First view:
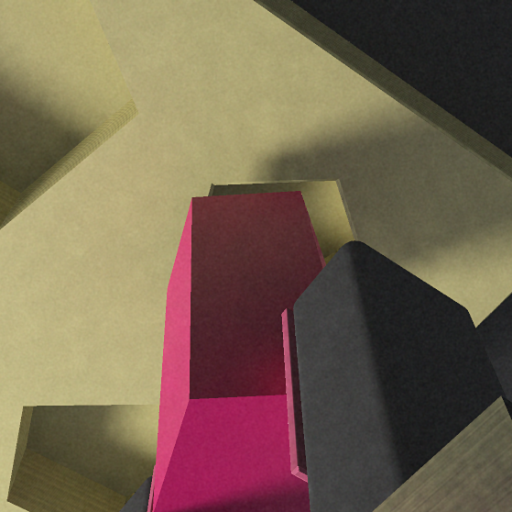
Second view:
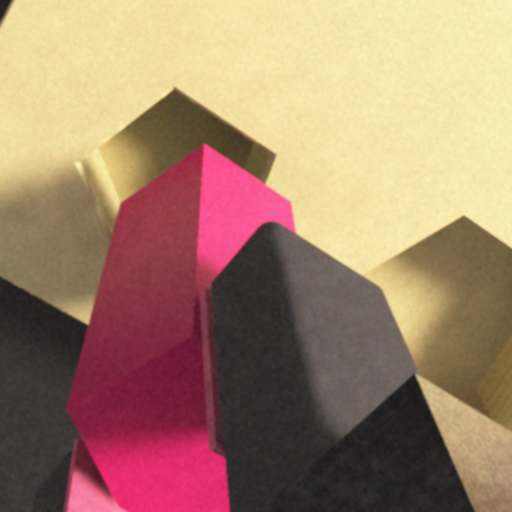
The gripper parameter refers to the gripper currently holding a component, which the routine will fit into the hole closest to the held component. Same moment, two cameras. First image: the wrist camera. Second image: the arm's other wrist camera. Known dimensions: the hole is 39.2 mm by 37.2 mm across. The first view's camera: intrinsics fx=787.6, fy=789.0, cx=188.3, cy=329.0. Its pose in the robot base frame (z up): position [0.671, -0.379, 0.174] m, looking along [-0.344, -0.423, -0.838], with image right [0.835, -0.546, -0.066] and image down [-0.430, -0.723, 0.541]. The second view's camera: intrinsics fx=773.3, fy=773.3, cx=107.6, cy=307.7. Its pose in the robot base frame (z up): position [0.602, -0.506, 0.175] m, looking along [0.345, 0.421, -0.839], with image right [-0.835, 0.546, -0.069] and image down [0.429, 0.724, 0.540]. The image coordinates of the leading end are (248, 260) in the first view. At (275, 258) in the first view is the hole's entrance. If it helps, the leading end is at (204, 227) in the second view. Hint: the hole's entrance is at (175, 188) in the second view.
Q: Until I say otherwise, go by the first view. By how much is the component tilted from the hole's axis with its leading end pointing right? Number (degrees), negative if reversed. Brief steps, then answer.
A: Leading end at (248, 260)
50 mm back along its center line: (266, 418)
If it were straight, that would be at (247, 420)
The difference has a component of 19.9 px right
At about 6.85 px/mm, that's 19.9 / 6.85 = 2.9 mm
Its back end leans asin(2.9 / 50) = 3° that way, so its leading end points left
=> -3
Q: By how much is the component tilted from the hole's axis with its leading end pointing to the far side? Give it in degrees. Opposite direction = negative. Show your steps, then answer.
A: If it were straight, the component would be seen about 28° from end-on
It's seen about 28° from end-on
Its back end leans 28 - 28 = 0°
=> 0
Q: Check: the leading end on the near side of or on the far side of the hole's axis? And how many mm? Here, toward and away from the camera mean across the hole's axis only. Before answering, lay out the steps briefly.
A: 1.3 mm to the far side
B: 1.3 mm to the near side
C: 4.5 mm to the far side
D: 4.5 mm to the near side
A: The first view: leading end at (248, 260), hole at (275, 258)
The second view: leading end at (204, 227), hole at (175, 188)
Let g be the gap along the axis, d the offset away from the first view's camera, and s the offset to the right in the first view
s ≈ -5.6 mm
In the first view it looks 0.1 mm out along the axis: 0.46 g + 0.88 d + 0.03 s = 0.1
In the second view it looks 7.8 mm out along the axis: 0.41 g - 0.91 d + 0.01 s = 7.8
Solving: g = 9.2 mm, d = -4.5 mm
=> D
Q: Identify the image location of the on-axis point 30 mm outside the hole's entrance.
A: (279, 336)
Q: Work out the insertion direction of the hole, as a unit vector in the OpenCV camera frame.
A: [0.07, -0.54, 0.84]
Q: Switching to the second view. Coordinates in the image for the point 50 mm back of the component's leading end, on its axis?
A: (196, 382)
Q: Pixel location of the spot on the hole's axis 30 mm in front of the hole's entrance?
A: (176, 258)
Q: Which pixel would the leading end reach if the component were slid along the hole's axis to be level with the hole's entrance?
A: (202, 207)
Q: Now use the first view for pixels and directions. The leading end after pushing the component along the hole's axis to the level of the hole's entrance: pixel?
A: (248, 240)
